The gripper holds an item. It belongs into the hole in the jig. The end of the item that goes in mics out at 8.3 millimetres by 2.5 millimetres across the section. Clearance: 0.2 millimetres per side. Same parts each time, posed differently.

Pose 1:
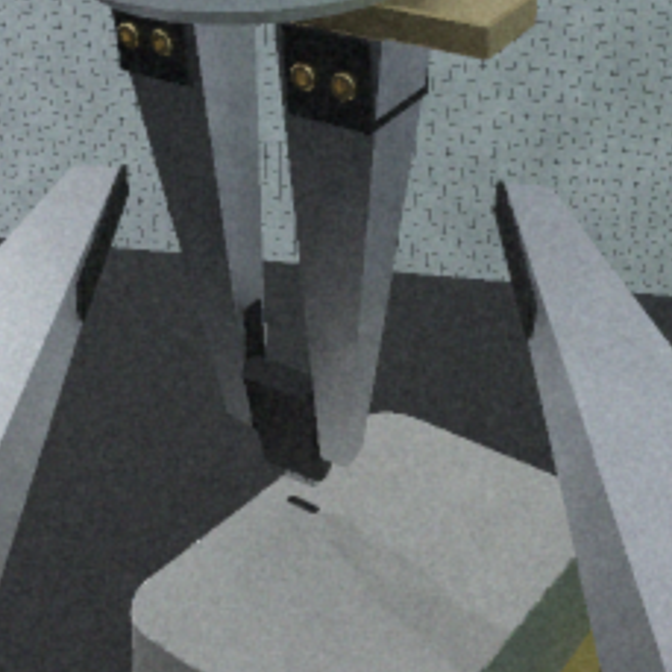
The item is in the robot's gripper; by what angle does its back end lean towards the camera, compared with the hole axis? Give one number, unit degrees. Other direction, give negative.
24
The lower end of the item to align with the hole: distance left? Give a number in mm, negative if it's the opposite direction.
0.0
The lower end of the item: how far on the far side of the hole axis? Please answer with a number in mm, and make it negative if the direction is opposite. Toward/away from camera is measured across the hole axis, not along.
1.6
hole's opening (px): x=303, y=504
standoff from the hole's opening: 5.6 mm

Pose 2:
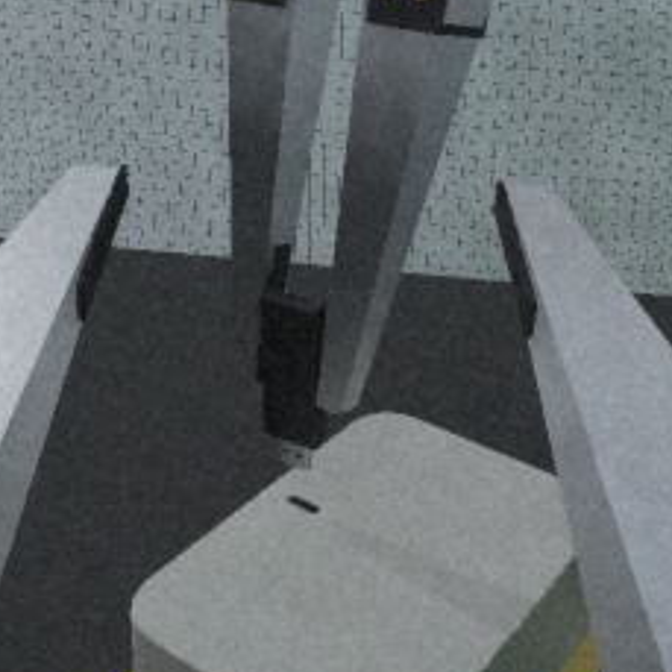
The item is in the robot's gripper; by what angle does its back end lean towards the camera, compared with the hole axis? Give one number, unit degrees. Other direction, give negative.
-3
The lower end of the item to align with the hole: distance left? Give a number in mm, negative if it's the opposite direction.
-1.6
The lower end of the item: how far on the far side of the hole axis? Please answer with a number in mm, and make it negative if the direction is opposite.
1.2
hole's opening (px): x=303, y=504
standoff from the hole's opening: 9.6 mm

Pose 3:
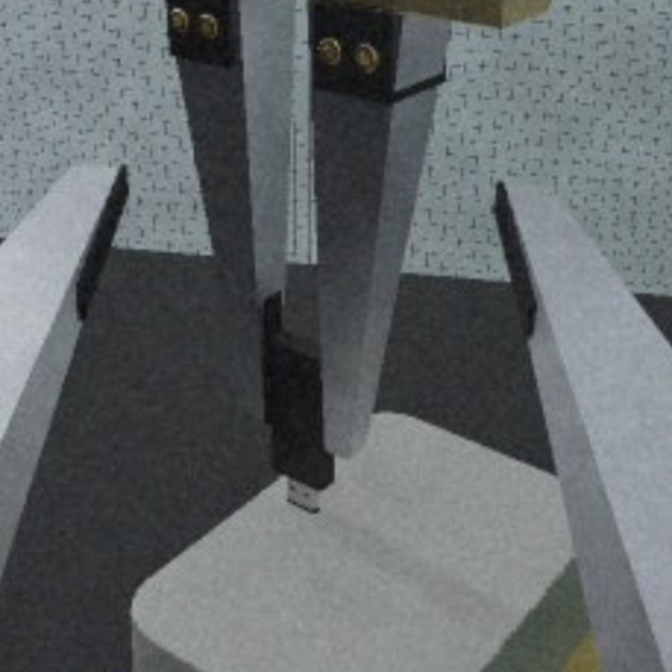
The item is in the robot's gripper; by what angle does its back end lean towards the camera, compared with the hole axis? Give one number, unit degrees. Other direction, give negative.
0
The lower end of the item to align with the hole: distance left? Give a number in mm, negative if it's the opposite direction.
0.0
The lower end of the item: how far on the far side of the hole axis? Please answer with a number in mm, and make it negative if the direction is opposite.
0.0
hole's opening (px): x=303, y=504
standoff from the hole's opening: 0.6 mm

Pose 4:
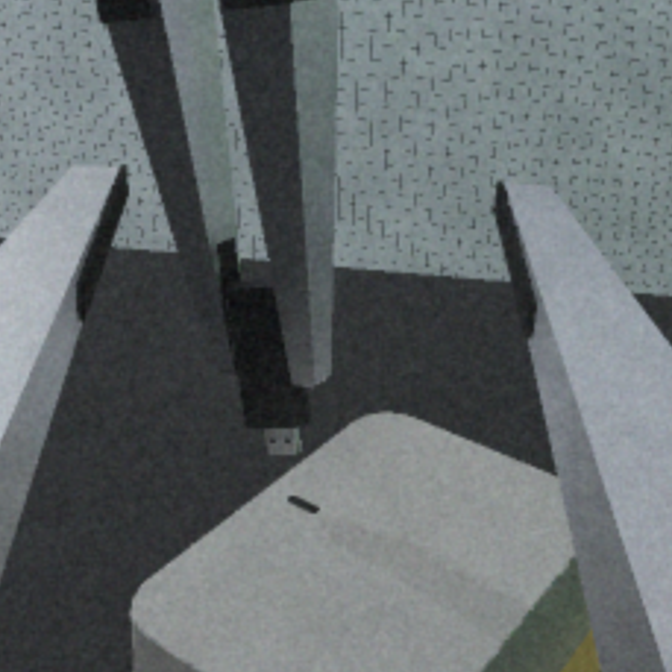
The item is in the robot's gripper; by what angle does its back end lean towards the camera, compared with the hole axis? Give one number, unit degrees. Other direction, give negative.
-10
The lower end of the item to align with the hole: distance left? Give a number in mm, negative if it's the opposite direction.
-4.3
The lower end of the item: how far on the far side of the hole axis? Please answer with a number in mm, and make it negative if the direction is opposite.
4.3
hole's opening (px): x=303, y=504
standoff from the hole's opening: 10.6 mm

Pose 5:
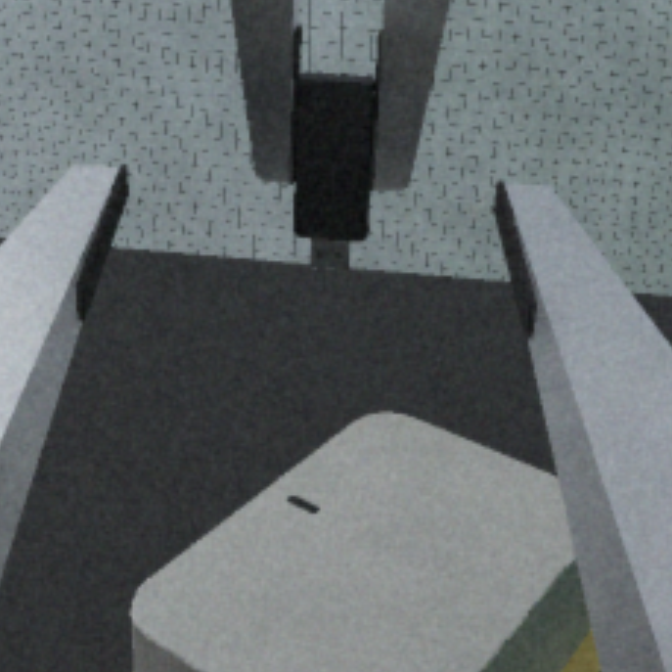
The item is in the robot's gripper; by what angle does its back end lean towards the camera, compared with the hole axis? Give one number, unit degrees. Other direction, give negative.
-2
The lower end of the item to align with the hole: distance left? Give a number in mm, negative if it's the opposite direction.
5.4
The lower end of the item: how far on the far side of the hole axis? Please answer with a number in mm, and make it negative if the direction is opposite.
-8.1
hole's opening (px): x=303, y=504
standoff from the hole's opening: 62.0 mm

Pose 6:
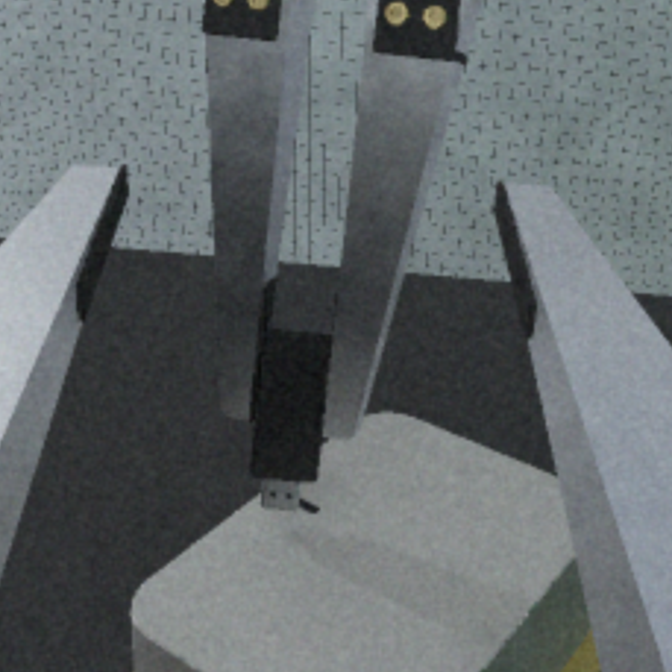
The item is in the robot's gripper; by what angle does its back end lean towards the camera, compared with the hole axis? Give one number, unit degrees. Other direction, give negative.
-16
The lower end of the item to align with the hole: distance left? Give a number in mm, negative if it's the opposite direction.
-5.3
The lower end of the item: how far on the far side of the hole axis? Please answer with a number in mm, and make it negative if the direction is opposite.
-6.2
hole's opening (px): x=303, y=504
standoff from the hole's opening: 3.8 mm

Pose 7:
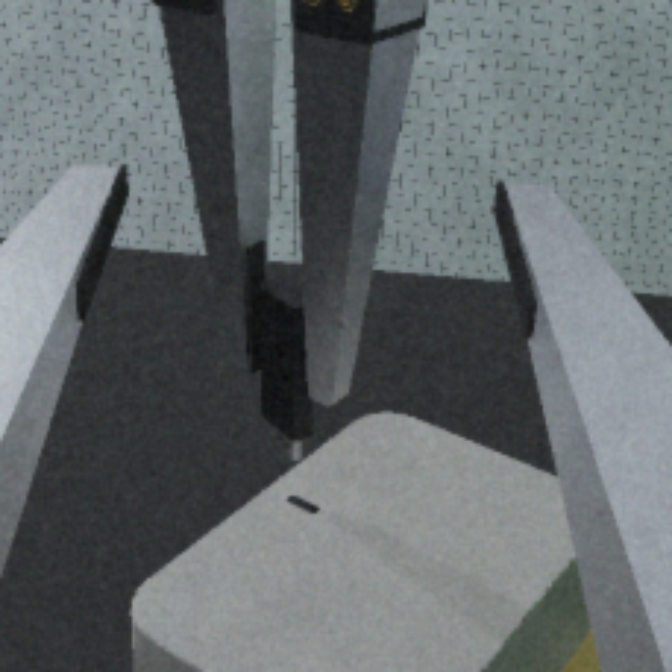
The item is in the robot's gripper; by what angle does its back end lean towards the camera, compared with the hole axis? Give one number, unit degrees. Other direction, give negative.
-1
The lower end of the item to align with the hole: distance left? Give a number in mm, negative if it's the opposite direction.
-3.4
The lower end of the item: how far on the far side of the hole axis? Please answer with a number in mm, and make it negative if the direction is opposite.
4.4
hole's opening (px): x=303, y=504
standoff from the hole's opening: 10.4 mm

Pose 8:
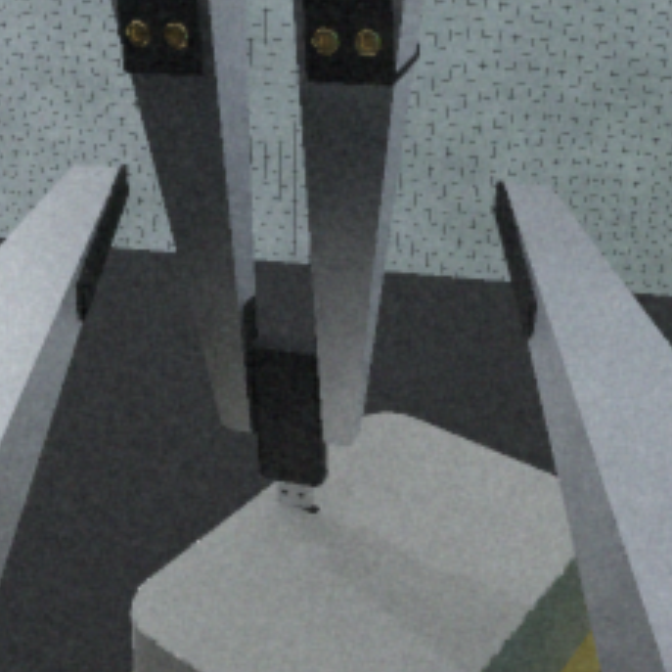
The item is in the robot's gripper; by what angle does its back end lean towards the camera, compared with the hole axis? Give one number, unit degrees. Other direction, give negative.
-1
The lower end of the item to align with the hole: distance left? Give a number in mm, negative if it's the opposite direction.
-1.7
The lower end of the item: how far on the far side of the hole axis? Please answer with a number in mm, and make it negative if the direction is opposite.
-0.9
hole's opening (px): x=303, y=504
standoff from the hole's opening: 1.1 mm
